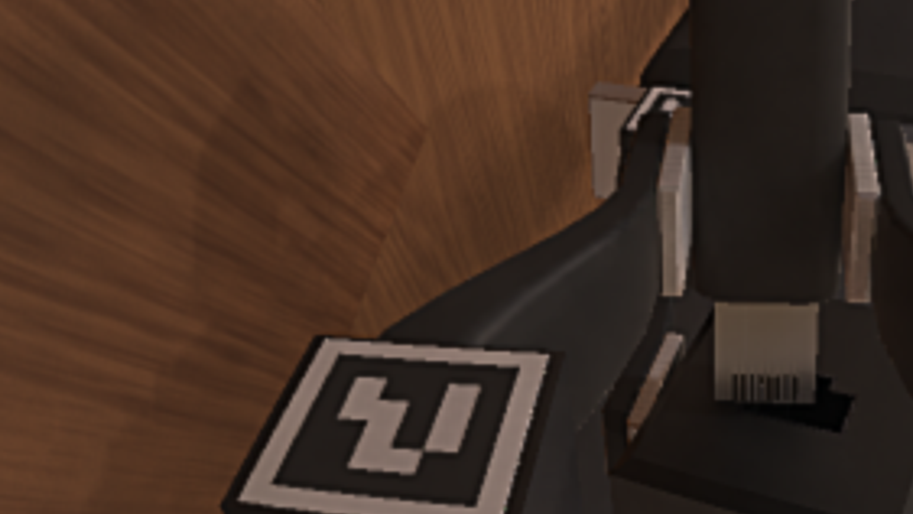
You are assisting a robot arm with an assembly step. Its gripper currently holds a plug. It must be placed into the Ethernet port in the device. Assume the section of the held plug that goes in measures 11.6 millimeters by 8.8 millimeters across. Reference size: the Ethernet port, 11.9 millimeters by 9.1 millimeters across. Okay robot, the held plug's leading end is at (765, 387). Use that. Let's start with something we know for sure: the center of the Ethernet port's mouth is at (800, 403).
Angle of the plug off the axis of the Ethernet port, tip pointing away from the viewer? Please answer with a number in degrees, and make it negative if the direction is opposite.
-8.4
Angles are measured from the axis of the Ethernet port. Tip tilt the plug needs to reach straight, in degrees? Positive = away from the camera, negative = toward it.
+8.4°
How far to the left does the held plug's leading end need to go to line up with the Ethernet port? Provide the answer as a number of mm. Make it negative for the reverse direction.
-4.3
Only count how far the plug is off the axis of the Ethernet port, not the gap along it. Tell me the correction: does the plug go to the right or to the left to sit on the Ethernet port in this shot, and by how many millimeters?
To the right, 4.3 millimeters
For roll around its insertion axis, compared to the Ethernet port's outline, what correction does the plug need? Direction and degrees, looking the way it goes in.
Clockwise 16.6°
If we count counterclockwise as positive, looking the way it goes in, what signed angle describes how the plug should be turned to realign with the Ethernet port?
-16.6°
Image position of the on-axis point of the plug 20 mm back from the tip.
(767, 238)
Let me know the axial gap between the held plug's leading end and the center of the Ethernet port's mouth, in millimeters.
1.6
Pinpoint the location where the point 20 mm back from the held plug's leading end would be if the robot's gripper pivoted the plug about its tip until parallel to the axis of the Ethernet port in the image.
(774, 252)
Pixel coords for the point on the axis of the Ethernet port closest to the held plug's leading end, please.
(800, 393)
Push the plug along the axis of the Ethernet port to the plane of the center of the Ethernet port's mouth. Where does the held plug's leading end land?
(764, 397)
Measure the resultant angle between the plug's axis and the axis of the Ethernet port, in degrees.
8.7
